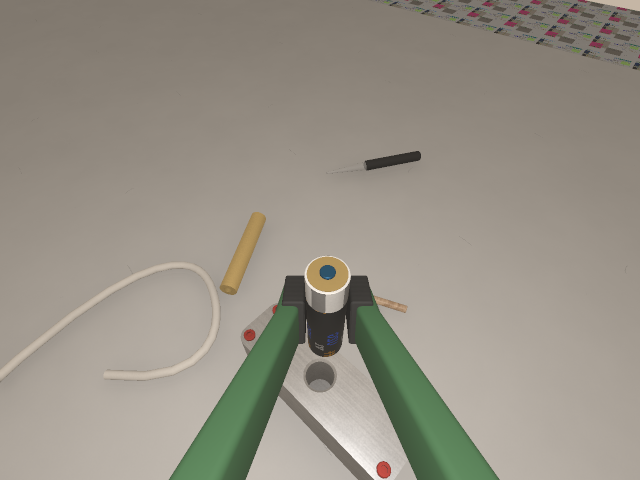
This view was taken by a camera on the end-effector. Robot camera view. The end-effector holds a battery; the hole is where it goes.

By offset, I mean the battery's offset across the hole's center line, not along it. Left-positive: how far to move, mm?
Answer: 1.9 mm
